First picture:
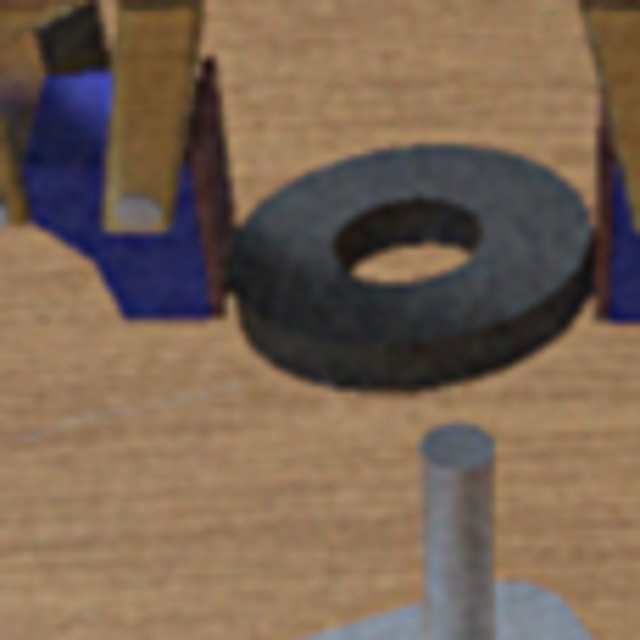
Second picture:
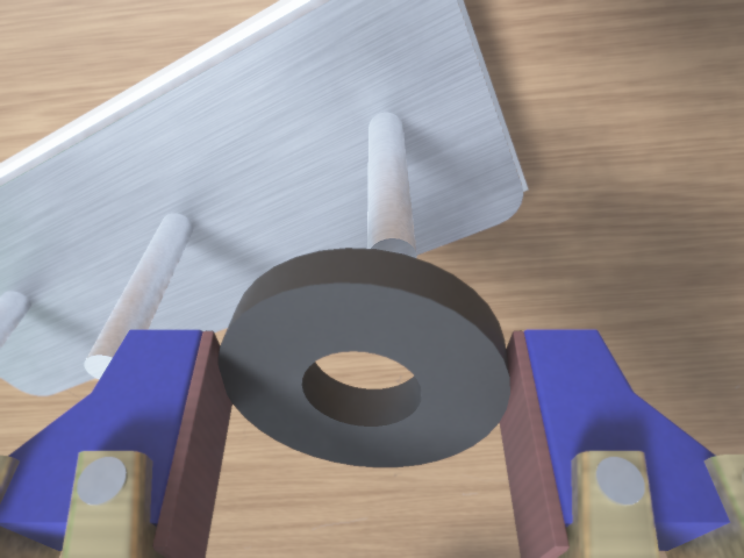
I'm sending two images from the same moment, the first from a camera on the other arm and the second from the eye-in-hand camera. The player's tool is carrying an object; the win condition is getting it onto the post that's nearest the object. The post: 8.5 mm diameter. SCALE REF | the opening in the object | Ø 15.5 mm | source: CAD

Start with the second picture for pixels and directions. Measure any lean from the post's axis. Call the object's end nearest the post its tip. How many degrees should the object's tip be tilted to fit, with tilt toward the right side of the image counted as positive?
-6°
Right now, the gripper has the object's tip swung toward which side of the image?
Right
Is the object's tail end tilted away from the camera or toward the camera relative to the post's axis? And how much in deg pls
1 degree away
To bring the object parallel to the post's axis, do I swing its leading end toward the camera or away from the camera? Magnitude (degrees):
1 degree away
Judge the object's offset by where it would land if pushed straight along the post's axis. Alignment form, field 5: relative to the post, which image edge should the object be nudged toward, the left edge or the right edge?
Right edge
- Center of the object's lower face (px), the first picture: (415, 288)
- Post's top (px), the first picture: (457, 446)
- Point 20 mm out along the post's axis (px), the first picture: (455, 297)
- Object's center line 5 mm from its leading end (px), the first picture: (409, 249)
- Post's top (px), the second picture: (392, 258)
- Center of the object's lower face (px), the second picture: (366, 354)
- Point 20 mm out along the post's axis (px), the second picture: (396, 346)
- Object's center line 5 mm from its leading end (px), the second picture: (362, 383)
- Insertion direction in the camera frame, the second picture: [0.00, -0.65, 0.76]
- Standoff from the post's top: 21 mm
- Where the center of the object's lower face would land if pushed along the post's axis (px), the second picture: (367, 259)
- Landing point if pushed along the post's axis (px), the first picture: (419, 446)
